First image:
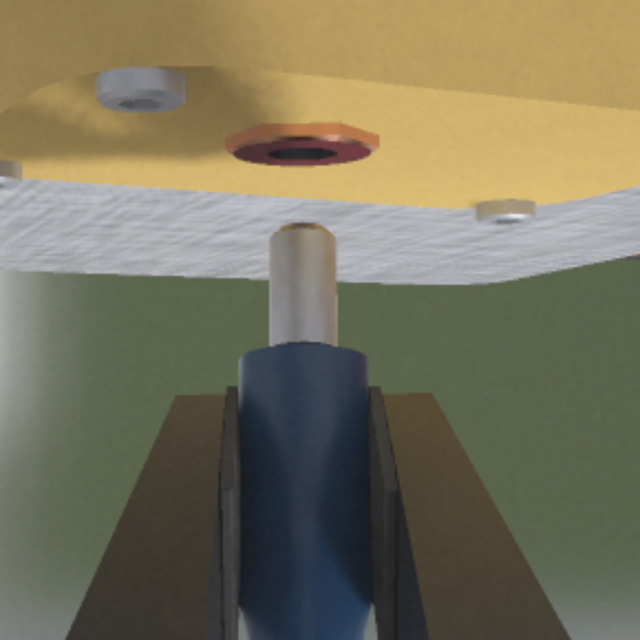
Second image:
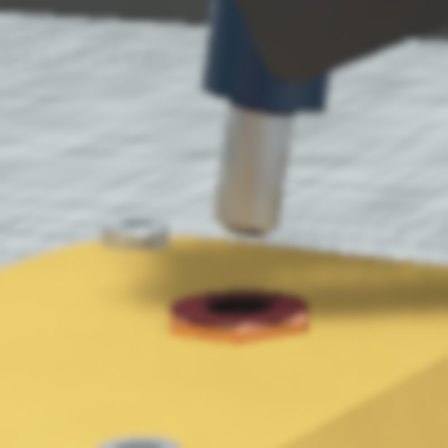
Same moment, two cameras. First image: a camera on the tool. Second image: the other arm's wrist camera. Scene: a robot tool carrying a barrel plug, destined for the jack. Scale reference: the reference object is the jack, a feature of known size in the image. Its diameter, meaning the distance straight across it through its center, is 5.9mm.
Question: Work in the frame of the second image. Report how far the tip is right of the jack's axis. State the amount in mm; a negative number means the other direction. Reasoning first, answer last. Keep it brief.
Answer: Tip at (243, 230), jack at (239, 307)
Gap along the axis ≈ 6.5 mm
Pushed straight in, it lands at (246, 307)
Its miss has a component of 7.5 px right
Scale that way ≈ 12.22 px/mm
Offset = 7.5 / 12.22 = 0.6 mm
Answer: 0.6
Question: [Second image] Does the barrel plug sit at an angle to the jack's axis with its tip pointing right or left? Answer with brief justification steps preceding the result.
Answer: Tip at (243, 230)
10 mm back along its center line: (261, 110)
If it were straight, that would be at (238, 108)
The difference has a component of 23.2 px right
At about 12.56 px/mm, that's 23.2 / 12.56 = 1.8 mm
Its tail end leans asin(1.8 / 10) = 10° that way, so its tip points left
Answer: Left
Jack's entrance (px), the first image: (302, 153)
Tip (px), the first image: (302, 229)
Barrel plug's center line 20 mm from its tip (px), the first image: (304, 472)
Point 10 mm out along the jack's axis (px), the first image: (303, 272)
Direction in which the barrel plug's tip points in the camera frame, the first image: [0.01, -0.94, 0.34]
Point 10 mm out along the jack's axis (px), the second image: (234, 188)
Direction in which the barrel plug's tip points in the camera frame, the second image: [-0.20, 0.92, 0.33]
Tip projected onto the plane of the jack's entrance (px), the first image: (301, 152)
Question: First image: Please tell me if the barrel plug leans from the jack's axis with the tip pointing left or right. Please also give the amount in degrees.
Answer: 0°
